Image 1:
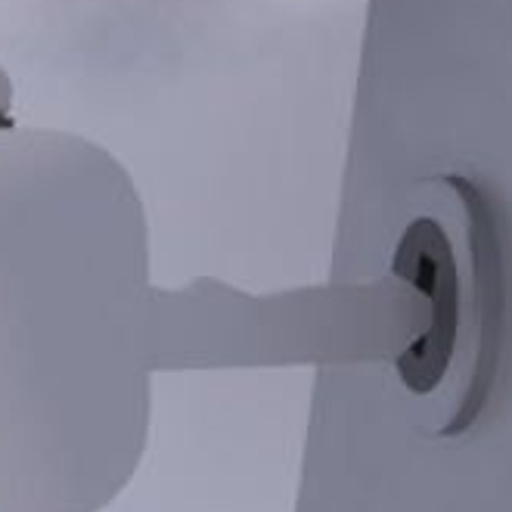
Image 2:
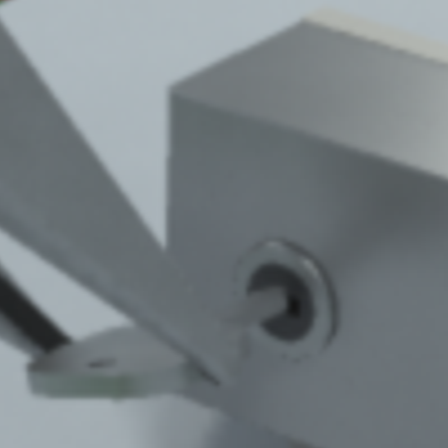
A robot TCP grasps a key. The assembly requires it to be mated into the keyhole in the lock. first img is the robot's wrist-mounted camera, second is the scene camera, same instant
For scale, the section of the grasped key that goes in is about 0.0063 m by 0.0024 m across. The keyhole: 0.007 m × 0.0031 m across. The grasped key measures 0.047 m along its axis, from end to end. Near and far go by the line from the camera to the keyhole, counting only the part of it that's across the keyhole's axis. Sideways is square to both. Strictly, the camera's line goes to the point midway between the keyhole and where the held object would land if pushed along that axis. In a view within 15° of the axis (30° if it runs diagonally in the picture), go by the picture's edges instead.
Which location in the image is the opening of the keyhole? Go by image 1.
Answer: (422, 305)

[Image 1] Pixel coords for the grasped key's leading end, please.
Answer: (424, 311)

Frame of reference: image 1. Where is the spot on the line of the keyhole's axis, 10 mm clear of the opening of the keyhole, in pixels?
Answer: (284, 302)

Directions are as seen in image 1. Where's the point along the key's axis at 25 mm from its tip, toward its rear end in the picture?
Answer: (83, 325)

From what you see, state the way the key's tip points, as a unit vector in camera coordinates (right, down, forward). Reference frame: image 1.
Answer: [0.97, -0.03, 0.25]

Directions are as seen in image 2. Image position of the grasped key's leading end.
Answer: (280, 295)

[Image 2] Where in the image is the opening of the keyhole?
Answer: (280, 302)

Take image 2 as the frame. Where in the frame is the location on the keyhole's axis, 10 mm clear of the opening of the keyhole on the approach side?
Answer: (239, 326)

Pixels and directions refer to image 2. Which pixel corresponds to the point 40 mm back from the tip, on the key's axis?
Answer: (112, 371)

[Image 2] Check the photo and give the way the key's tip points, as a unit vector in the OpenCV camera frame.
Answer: [0.55, -0.20, 0.81]

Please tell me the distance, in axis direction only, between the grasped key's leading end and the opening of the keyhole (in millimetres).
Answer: 0.3 mm

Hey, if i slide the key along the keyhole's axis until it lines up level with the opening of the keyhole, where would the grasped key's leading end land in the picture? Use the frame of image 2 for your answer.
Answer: (281, 294)

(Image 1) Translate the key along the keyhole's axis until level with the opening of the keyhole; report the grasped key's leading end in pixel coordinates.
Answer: (428, 312)

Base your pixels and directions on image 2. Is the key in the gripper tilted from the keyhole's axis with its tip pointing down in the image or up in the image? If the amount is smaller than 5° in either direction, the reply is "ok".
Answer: ok

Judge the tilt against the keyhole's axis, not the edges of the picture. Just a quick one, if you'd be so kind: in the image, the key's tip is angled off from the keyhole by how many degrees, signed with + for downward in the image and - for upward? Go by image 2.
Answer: +3°

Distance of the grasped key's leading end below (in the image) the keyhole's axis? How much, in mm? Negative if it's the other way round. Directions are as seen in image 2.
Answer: -0.9

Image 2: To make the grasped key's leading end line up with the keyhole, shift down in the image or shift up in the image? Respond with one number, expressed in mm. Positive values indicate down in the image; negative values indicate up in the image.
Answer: 0.9

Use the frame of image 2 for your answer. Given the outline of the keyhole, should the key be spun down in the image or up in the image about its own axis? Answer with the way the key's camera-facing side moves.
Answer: Down

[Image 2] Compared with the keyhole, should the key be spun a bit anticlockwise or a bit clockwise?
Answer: clockwise

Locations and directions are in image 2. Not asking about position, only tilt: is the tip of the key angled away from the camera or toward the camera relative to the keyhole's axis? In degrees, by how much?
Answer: Away, 5°

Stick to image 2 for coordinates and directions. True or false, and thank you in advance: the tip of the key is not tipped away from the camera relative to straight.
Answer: False

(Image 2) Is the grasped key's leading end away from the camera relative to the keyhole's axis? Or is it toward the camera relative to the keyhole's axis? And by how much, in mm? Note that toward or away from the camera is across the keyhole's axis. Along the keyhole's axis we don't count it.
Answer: Toward, 0.9 mm
